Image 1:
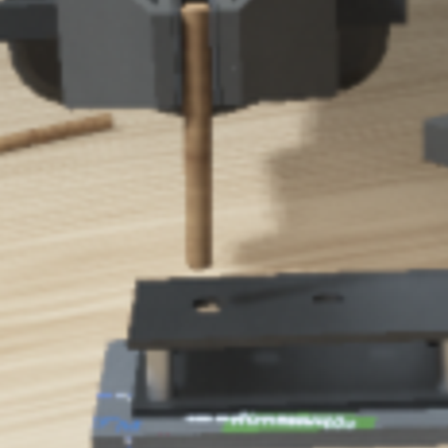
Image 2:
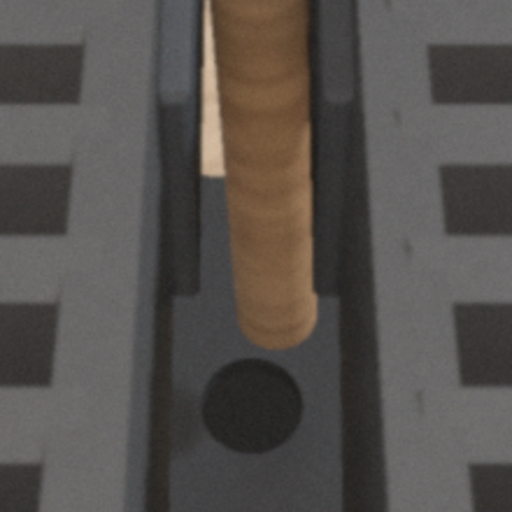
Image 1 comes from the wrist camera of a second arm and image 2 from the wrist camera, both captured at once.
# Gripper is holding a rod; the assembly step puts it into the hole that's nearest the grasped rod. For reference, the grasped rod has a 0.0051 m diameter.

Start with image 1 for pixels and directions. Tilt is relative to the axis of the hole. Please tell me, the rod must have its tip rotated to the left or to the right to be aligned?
To the right.
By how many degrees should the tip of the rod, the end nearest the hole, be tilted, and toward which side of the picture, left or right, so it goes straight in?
2° to the right
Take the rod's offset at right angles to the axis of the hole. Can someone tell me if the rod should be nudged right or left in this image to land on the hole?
It should be nudged right.
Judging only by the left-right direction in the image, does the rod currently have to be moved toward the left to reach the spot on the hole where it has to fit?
No
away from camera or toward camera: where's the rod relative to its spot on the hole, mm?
toward camera, 2.2 mm
